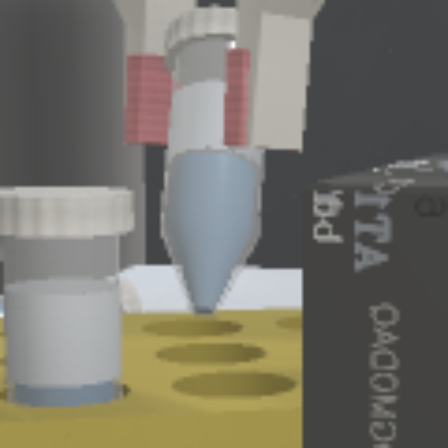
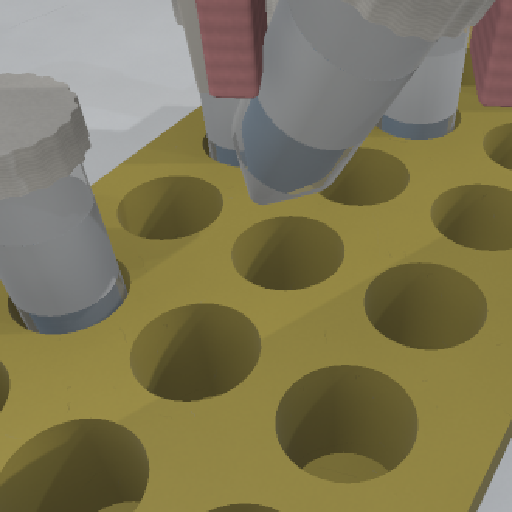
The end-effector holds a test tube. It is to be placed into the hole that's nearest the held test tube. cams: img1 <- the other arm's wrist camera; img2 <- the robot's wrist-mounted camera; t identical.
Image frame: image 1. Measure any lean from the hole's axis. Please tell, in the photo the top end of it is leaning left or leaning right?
right
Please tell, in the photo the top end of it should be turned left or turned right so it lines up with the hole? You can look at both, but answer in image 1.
left
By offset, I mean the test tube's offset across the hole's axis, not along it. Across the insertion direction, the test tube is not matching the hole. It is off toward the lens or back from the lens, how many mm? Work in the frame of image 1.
Toward the lens, 8.8 mm.
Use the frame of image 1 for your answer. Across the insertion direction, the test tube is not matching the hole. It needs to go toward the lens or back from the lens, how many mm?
Back from the lens, 8.8 mm.
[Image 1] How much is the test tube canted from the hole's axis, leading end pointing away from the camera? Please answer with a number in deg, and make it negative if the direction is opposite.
-32
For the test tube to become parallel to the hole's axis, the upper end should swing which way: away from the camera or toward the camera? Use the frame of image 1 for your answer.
toward
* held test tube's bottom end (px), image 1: (203, 313)
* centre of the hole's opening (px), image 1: (211, 353)
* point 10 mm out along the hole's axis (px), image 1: (211, 311)
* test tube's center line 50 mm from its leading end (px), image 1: (218, 124)
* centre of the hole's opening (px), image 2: (288, 251)
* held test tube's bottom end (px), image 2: (260, 193)
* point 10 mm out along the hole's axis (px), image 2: (285, 216)
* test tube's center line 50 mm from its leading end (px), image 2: (347, 36)
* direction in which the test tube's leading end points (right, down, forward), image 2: [-0.36, 0.23, 0.90]
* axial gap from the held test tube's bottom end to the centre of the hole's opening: 11.2 mm
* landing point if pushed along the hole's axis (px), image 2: (265, 232)
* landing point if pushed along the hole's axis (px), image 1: (203, 360)
